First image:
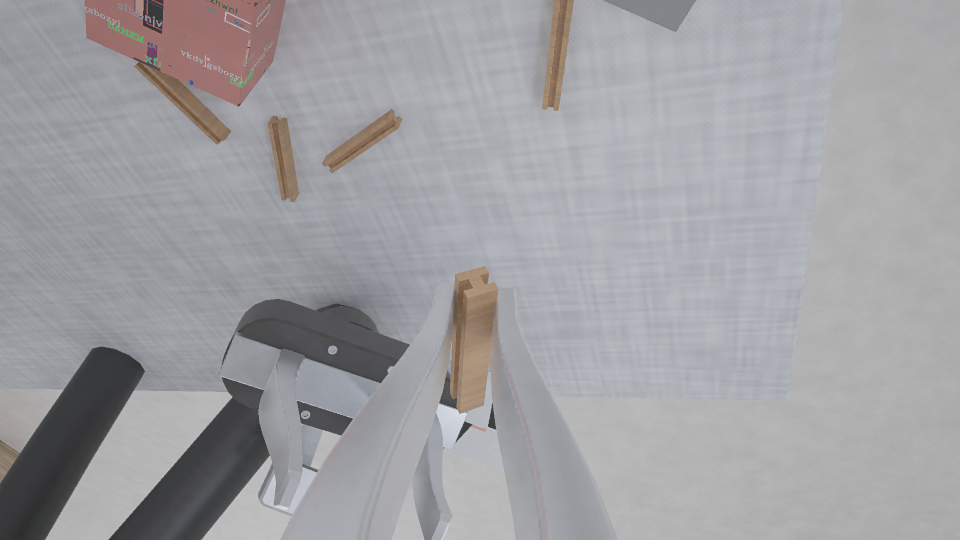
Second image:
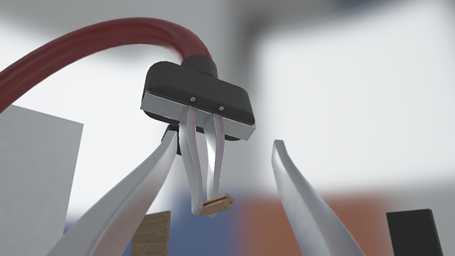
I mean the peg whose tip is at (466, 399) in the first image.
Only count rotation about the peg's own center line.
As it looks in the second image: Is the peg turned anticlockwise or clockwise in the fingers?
clockwise

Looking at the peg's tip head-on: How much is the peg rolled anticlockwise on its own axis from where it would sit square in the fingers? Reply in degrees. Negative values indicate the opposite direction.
-27

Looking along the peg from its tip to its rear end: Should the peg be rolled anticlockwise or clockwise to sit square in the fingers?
anticlockwise

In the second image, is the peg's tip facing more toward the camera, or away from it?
toward

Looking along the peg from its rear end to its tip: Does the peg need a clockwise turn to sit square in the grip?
yes
